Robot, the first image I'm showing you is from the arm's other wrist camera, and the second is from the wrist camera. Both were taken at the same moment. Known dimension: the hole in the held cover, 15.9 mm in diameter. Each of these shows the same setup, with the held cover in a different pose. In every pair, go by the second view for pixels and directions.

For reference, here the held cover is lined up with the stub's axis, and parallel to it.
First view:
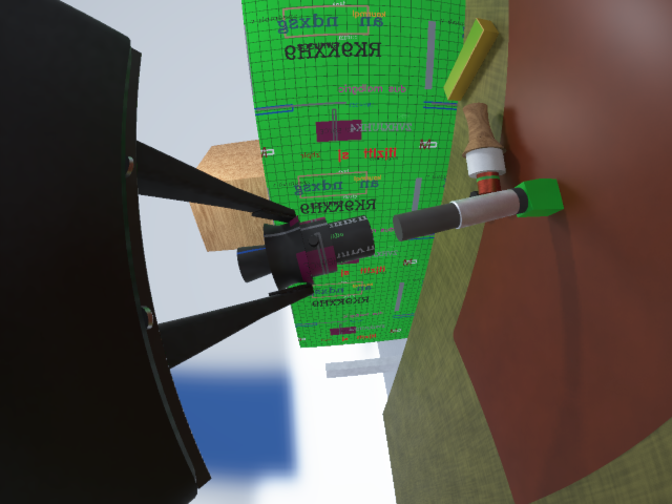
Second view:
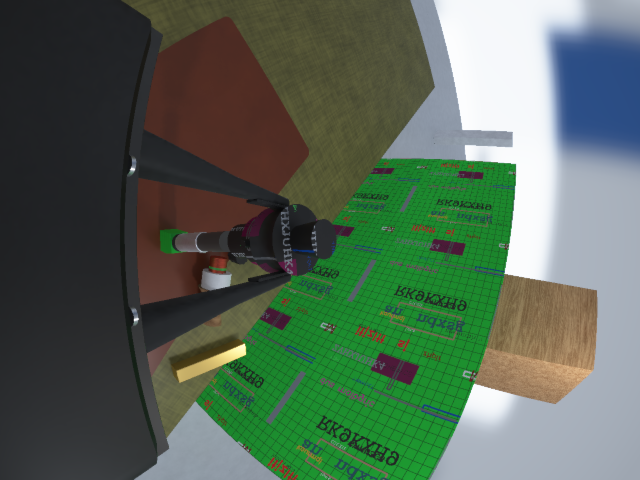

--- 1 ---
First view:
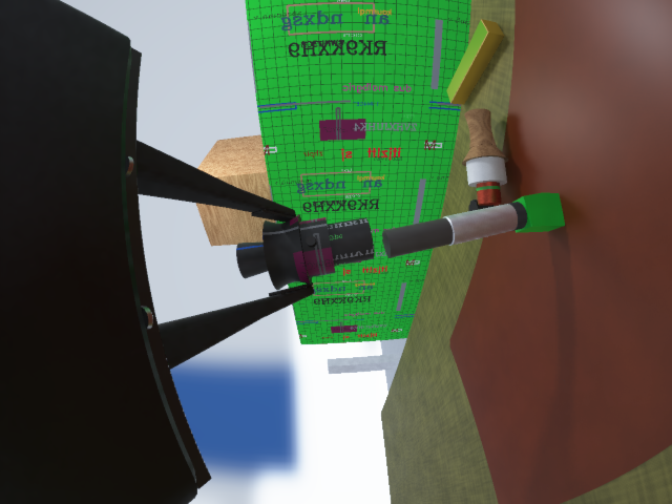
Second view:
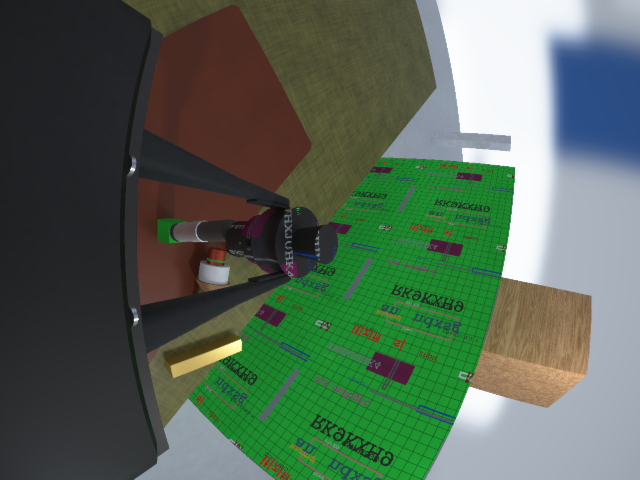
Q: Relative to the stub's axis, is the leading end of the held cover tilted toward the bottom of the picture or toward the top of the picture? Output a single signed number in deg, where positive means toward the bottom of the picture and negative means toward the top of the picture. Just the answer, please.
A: -2.3
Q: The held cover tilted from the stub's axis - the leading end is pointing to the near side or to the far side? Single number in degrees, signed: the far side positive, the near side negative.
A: -1.8
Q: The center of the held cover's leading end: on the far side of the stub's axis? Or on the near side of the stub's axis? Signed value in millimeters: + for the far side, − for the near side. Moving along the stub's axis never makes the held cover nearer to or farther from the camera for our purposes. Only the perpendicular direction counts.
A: 1.6
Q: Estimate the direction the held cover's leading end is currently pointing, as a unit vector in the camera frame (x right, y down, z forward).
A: [-0.80, -0.04, 0.60]

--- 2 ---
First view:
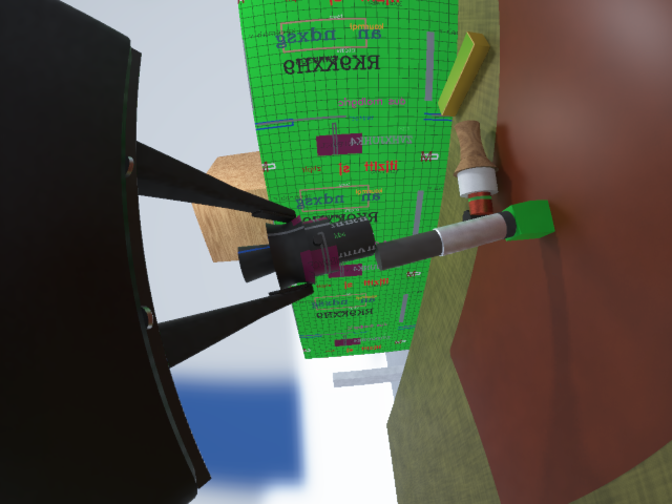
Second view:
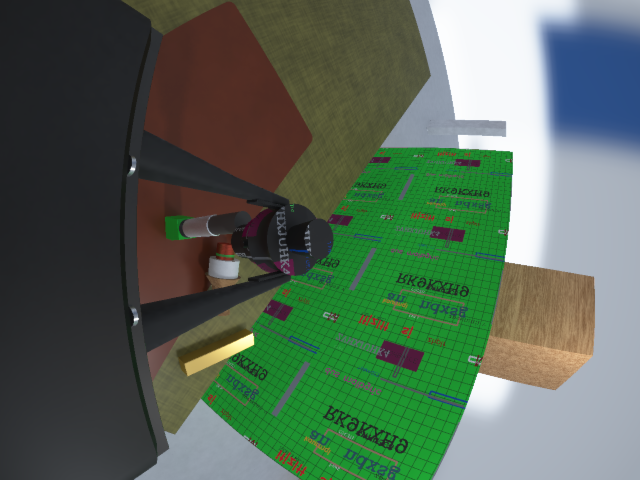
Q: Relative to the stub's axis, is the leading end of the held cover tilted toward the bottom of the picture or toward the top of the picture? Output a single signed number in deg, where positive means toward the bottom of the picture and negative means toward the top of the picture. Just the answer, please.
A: 0.6
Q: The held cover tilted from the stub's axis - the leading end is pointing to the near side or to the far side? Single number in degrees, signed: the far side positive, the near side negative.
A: 6.7
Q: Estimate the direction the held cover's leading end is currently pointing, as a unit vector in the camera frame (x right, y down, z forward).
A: [-0.70, 0.02, 0.72]

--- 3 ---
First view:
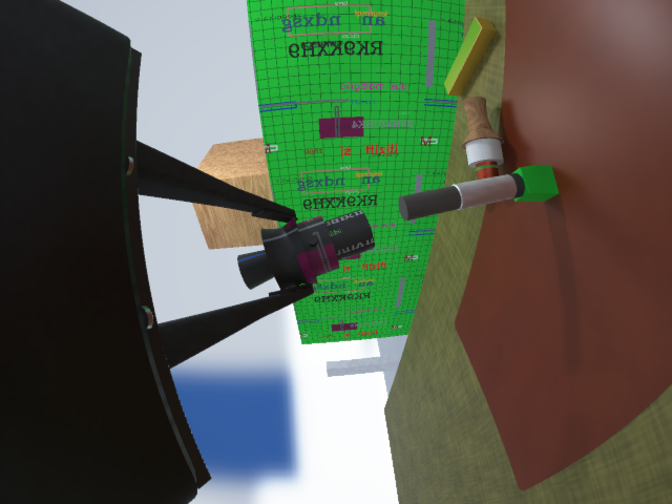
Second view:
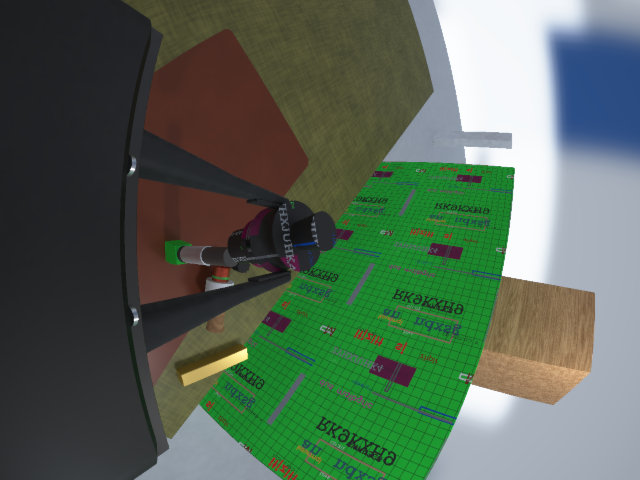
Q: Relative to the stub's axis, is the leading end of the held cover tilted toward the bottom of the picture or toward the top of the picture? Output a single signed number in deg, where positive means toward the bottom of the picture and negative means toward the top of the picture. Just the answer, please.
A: 6.3
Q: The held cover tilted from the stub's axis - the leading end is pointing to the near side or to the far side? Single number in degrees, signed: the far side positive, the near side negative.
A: -0.1
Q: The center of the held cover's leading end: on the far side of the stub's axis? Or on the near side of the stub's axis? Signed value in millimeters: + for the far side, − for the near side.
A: -9.7
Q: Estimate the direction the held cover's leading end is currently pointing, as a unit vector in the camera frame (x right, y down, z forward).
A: [-0.76, 0.13, 0.64]
